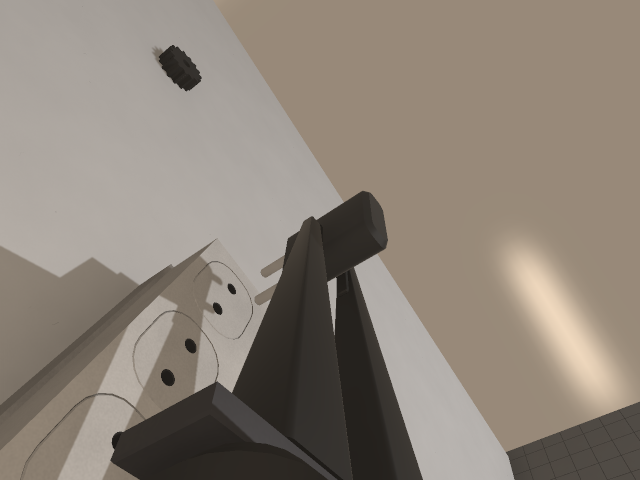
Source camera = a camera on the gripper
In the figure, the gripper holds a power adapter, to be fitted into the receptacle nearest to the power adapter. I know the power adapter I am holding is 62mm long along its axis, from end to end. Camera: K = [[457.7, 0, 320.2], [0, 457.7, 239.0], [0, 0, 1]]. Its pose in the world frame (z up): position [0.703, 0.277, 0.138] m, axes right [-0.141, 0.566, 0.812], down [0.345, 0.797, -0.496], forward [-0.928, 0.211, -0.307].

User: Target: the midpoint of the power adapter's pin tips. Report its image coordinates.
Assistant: (260, 287)
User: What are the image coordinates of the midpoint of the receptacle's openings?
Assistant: (225, 298)
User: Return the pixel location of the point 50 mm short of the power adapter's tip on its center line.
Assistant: (352, 230)
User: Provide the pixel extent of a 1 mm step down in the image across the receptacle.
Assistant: 2.2
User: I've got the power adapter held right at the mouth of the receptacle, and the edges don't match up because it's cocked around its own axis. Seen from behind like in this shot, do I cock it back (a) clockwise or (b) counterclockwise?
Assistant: a
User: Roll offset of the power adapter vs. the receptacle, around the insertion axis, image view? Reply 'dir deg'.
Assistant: ccw 14
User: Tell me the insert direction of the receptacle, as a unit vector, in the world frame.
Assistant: [0.00, 0.00, -1.00]
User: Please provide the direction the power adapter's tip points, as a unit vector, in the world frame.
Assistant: [-0.05, 0.02, -1.00]
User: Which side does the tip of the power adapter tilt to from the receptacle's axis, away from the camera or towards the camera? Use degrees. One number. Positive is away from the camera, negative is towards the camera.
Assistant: 3
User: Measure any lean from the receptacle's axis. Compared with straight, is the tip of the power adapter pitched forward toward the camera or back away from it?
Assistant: The tip is pitched back away from the camera.
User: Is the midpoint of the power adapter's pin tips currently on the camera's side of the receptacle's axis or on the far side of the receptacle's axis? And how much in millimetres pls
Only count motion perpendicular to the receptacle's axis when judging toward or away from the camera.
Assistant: far side, 1.1 mm
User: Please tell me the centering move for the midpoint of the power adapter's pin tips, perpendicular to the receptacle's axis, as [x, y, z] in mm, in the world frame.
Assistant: [0.2, -4.0, 0.0]
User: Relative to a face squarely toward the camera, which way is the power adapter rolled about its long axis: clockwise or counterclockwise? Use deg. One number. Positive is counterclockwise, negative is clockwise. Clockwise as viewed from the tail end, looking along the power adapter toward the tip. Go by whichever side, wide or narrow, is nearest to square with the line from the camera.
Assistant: 28
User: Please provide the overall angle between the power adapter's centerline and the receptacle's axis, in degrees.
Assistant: 3°
